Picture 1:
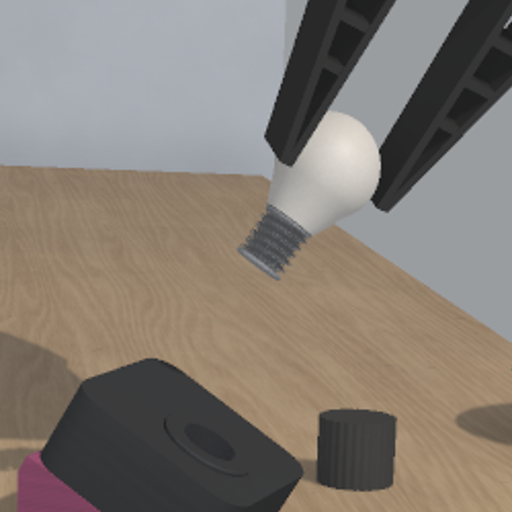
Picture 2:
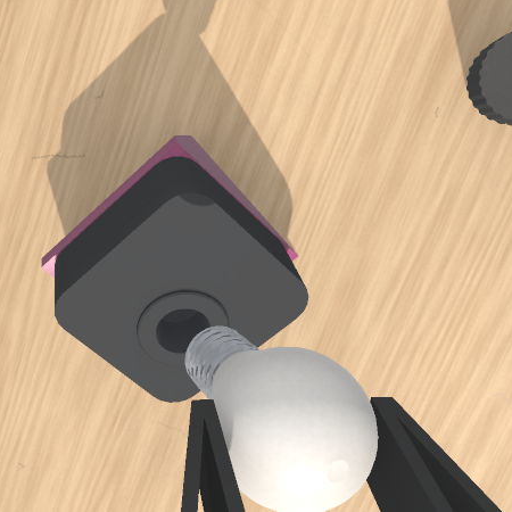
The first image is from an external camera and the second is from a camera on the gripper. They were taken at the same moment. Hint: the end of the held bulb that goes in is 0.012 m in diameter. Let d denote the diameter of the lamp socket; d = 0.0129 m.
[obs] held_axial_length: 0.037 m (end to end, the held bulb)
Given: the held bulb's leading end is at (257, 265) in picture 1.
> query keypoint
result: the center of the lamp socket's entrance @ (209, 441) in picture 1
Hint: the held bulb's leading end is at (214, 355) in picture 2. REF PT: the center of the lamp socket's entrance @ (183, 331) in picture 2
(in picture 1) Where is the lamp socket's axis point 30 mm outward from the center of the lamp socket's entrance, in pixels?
(280, 329)
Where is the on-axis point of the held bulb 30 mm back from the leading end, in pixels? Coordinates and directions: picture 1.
(338, 151)
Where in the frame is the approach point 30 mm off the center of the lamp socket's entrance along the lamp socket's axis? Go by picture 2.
(207, 426)
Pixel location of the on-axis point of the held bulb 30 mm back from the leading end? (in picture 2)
(306, 442)
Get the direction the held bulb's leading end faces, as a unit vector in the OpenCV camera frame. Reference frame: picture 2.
[-0.23, -0.20, 0.95]
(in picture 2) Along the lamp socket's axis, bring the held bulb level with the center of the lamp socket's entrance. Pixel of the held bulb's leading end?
(184, 256)
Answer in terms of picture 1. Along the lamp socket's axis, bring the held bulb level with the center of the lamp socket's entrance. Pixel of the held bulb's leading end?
(181, 390)
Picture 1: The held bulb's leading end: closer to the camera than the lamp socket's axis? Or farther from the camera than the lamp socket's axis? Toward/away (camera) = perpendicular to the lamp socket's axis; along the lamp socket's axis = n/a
Farther
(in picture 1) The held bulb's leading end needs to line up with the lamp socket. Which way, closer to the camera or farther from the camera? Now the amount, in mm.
Closer, 17.3 mm
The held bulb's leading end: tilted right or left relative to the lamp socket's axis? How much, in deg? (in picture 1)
Left, 3°
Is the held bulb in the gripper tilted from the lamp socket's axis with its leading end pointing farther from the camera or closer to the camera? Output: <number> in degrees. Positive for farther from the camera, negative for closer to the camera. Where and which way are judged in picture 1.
-20
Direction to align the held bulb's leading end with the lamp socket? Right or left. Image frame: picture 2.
Left
